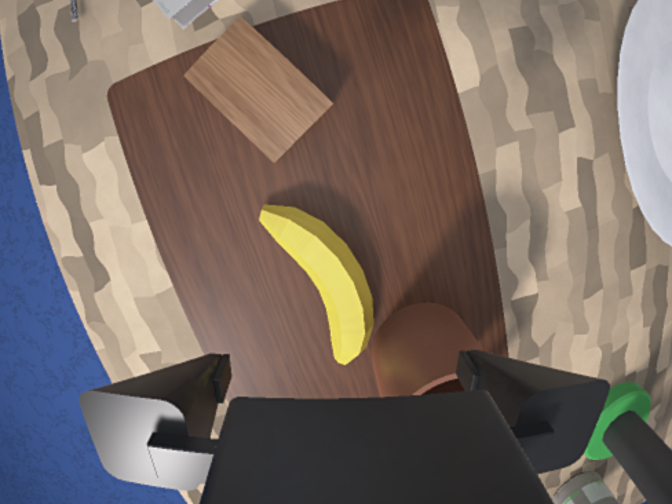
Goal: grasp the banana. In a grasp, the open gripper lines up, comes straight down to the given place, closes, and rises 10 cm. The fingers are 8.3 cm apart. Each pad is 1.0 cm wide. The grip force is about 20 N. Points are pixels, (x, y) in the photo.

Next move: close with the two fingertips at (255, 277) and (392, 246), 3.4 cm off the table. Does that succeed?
No
